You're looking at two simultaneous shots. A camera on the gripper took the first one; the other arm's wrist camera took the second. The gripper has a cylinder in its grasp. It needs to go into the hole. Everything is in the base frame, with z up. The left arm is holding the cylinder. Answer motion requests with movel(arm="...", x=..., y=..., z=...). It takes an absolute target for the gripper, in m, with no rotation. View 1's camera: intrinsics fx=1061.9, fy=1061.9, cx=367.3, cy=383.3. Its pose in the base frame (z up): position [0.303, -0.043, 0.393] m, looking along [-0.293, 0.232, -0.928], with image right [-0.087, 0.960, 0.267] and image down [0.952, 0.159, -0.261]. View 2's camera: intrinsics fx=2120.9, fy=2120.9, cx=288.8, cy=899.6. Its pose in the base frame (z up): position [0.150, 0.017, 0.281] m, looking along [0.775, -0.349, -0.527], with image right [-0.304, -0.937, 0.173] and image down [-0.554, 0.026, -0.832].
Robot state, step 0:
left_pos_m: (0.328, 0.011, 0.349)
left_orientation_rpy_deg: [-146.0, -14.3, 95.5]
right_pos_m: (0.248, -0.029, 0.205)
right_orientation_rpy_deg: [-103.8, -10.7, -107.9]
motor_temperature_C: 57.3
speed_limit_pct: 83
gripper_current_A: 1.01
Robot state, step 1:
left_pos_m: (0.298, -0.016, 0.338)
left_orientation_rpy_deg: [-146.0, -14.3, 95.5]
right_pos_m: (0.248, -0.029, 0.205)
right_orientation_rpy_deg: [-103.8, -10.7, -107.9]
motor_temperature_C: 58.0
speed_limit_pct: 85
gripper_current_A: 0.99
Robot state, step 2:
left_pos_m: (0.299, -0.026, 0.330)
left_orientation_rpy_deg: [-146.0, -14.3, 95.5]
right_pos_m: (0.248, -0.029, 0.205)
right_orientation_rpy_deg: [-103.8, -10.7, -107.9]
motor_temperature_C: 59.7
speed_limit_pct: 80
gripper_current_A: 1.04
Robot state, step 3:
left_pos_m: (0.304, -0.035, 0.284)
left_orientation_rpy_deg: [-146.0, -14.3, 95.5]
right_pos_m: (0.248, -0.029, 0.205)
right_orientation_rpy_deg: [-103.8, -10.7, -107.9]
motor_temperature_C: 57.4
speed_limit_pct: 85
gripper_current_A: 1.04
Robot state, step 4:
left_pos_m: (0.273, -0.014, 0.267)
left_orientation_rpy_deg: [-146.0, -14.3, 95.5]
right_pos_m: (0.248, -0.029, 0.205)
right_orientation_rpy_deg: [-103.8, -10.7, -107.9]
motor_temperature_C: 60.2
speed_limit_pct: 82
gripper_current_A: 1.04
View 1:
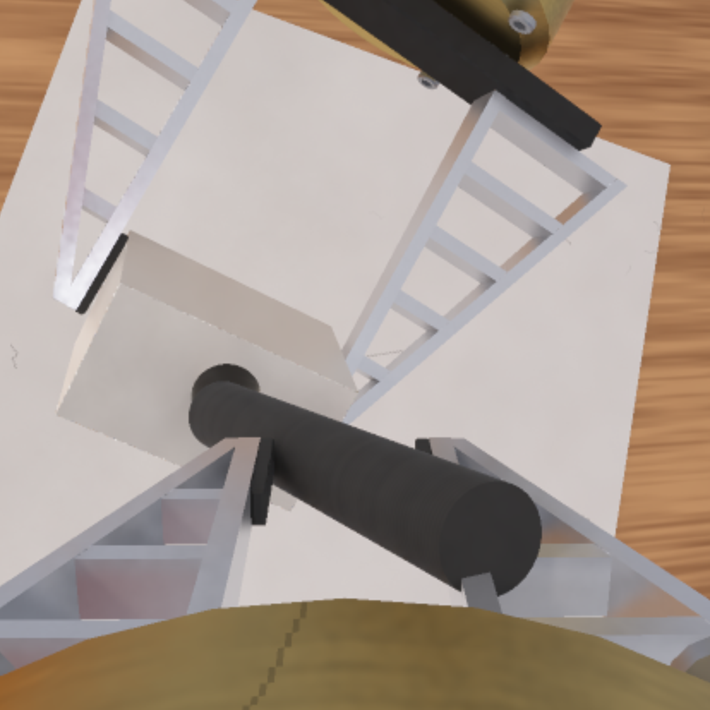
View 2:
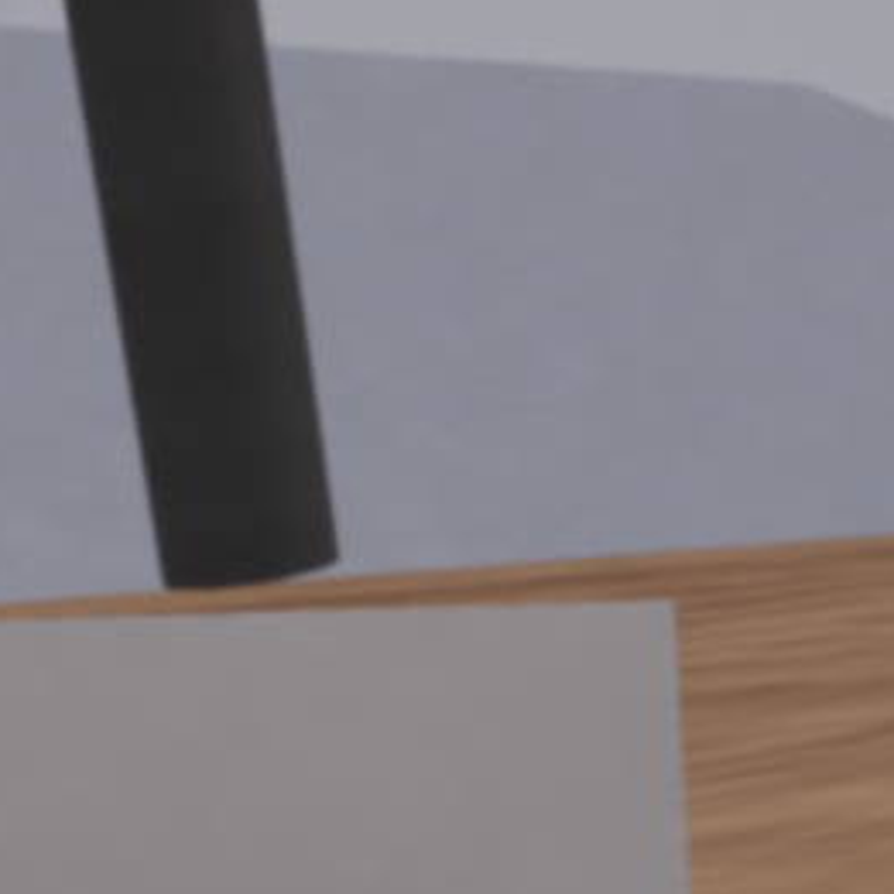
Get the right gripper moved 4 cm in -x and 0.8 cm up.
movel(arm="right", x=0.208, y=-0.029, z=0.213)
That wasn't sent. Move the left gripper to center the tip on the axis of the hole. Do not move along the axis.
movel(arm="left", x=0.272, y=-0.013, z=0.268)
